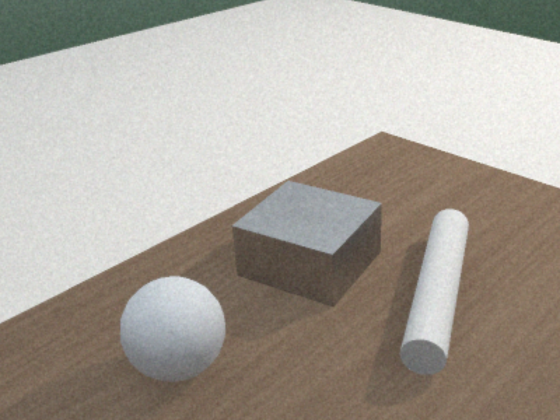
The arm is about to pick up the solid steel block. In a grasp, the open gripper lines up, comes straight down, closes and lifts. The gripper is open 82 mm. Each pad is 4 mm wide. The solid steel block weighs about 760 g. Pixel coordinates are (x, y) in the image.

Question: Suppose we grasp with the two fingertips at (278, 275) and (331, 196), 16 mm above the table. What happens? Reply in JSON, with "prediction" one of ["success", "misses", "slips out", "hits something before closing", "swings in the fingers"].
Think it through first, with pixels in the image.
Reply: Way in: clear.
The fingers overlap it by 15 mm from their tips.
Width at the pads: 55 mm
Once gripped, the pads press on it about 10° from head-on.
Weight: about 760 g
Center of mass: (309, 239), 3 mm horizontally from the middle of where it's gripped
The pads can hold that.
Answer: {"prediction": "success"}
